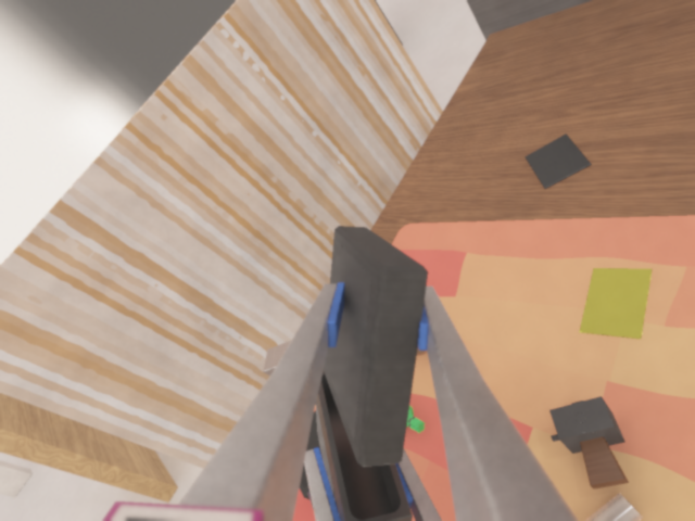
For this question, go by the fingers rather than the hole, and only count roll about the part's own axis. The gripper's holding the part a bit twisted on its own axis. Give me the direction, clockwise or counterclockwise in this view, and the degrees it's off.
Counterclockwise, 18°
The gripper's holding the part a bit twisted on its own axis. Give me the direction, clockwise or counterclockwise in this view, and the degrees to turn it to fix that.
Clockwise, 18°
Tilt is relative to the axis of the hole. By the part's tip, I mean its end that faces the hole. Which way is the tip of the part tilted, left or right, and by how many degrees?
Left, 4 degrees
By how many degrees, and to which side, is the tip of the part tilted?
4° to the left
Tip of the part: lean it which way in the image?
Right
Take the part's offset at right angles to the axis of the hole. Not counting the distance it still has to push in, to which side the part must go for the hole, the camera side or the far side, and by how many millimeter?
To the far side, 4.5 mm.
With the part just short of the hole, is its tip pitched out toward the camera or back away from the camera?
Out toward the camera
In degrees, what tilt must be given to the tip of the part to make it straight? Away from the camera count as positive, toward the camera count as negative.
+21°
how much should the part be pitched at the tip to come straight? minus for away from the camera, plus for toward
-21°
